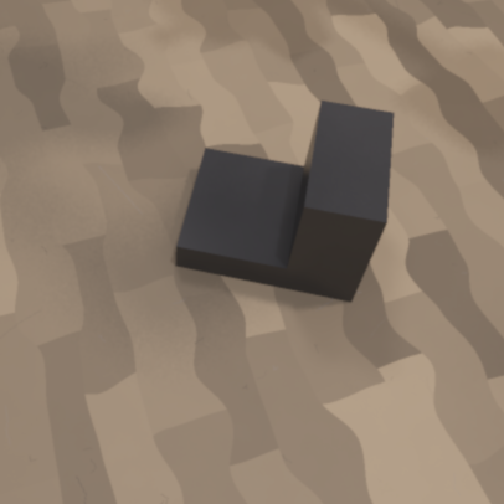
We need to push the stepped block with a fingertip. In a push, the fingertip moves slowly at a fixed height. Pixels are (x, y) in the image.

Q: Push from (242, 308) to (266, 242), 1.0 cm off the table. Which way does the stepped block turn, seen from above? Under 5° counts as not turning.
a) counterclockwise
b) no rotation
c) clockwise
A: c
